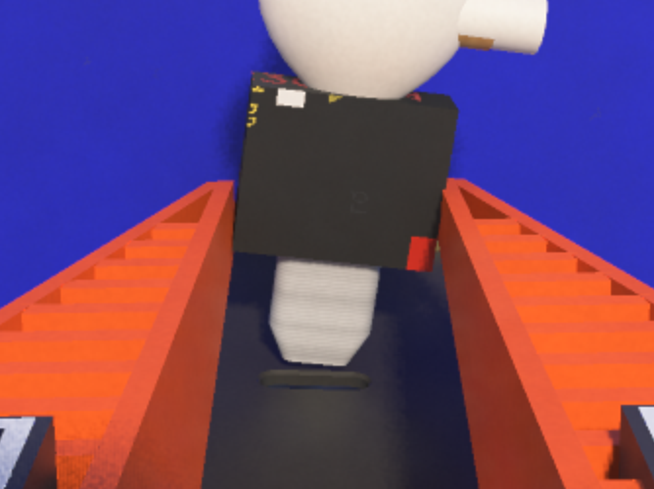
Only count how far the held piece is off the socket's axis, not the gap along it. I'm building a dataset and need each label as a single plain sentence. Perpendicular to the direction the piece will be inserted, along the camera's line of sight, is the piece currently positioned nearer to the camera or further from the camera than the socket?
It is positioned further from the camera.
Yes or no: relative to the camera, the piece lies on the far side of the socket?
Yes
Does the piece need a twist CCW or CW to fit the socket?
It needs a 5.0° twist CW.
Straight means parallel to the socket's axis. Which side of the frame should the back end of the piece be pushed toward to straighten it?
Left
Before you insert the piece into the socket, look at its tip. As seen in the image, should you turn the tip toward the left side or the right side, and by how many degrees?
The right side, 6.2 degrees
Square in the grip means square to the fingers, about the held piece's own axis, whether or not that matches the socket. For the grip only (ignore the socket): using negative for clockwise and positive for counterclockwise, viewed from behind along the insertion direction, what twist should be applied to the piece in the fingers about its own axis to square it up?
-3.9°
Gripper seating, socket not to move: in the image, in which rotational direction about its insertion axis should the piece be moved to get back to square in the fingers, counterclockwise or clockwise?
Clockwise
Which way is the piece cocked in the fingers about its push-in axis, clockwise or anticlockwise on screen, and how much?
anticlockwise, 3.9°
